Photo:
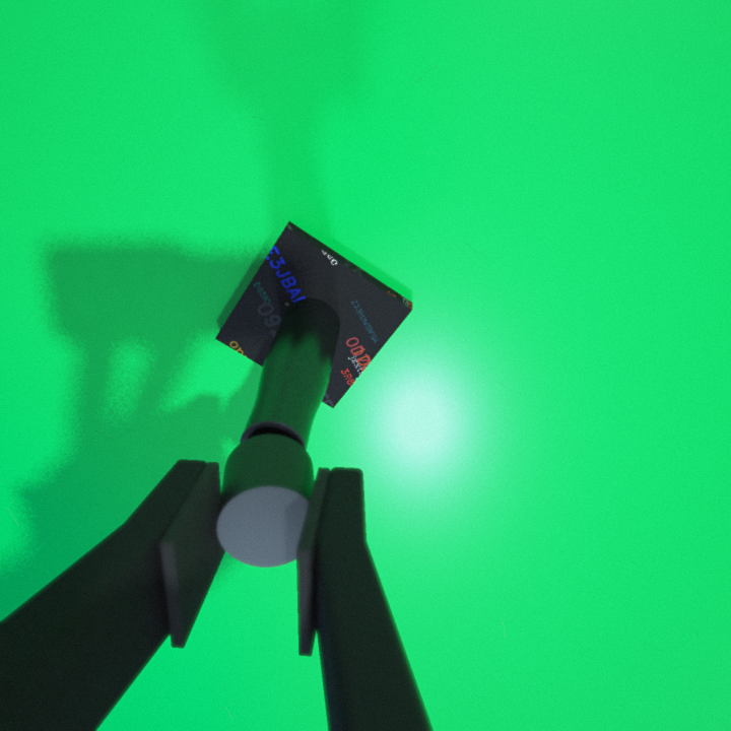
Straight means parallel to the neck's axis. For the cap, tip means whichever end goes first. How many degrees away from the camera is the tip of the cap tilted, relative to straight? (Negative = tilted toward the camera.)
9°

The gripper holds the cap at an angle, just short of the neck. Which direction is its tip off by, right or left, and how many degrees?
Left, 9 degrees

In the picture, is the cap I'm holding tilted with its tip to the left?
Yes

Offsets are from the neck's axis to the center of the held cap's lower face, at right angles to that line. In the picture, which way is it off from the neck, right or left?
right

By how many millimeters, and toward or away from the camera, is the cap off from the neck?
1.3 mm toward the camera.

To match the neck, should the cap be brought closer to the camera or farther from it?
Farther

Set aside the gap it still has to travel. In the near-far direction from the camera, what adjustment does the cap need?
Move it farther from the camera.
